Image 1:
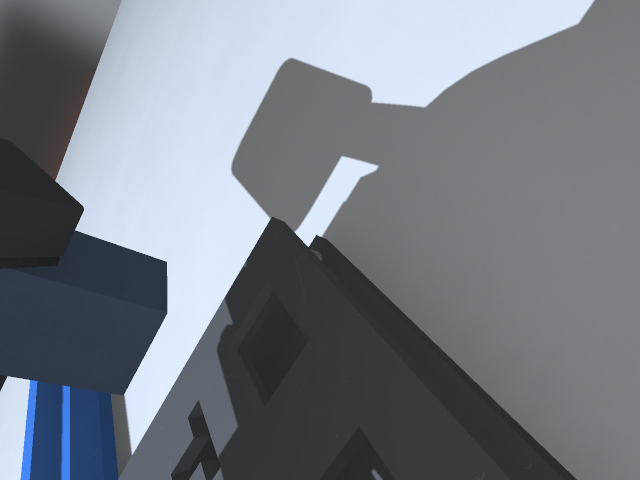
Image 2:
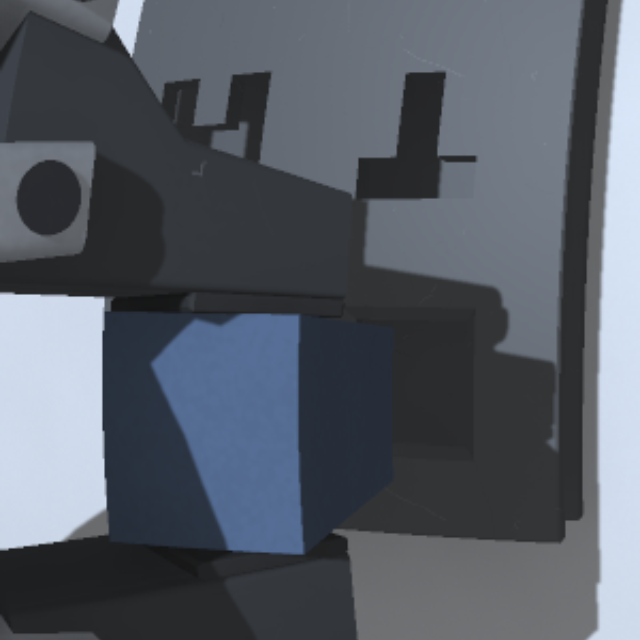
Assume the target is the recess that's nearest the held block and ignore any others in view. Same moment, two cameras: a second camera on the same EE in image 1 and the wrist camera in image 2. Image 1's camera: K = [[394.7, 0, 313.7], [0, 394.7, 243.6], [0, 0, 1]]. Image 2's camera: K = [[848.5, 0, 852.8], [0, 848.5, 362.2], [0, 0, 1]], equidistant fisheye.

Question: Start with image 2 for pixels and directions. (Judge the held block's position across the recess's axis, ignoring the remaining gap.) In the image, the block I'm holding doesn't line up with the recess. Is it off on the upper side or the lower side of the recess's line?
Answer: lower
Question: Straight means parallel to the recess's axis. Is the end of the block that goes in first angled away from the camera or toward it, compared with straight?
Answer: away
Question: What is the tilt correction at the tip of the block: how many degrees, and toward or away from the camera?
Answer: 11° toward the camera
